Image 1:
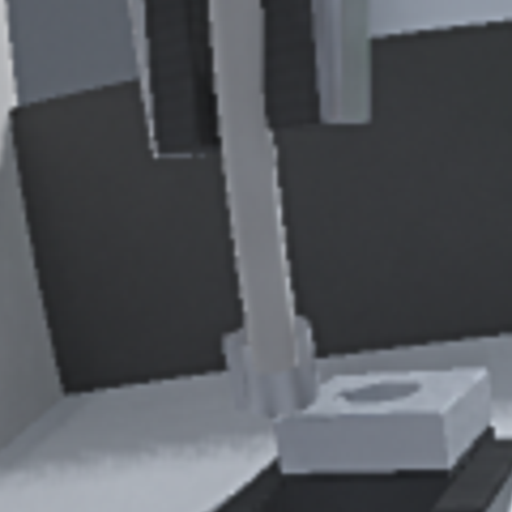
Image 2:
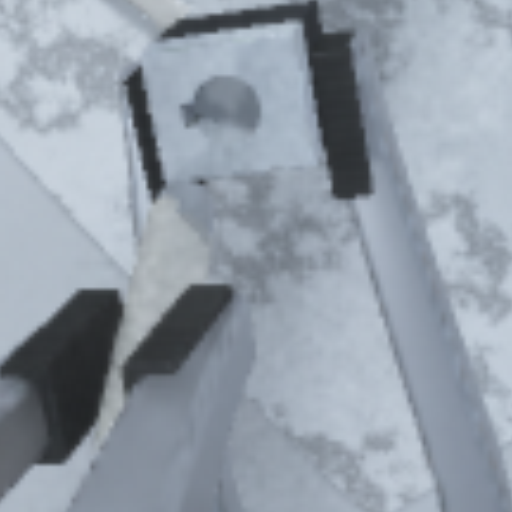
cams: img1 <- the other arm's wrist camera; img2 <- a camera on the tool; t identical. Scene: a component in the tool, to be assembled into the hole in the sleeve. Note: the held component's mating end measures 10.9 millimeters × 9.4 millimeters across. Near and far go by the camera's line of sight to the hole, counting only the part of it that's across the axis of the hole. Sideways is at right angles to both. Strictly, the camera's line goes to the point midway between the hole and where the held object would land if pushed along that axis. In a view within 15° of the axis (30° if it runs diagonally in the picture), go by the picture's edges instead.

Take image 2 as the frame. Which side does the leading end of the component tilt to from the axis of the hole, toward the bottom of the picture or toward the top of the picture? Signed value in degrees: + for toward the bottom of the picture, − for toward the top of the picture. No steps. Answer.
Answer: -11

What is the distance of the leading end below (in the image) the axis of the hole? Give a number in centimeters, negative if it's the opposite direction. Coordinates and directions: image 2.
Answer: 1.37

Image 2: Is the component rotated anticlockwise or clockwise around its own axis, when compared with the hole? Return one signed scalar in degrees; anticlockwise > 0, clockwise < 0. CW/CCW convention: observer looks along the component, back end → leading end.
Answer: 25

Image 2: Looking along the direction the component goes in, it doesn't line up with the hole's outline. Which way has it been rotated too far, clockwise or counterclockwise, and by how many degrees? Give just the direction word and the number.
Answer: counterclockwise 25

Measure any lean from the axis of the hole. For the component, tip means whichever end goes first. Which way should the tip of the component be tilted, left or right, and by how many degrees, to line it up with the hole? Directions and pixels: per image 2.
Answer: Right, 6 degrees
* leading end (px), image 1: (283, 400)
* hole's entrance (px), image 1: (383, 391)
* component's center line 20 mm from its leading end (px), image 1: (260, 248)
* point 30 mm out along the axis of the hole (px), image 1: (357, 167)
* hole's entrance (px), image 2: (226, 110)
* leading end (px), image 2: (185, 205)
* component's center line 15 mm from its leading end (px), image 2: (173, 261)
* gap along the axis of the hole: 0.31 cm
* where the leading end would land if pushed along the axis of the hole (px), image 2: (190, 198)
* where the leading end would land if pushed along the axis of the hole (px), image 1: (287, 424)
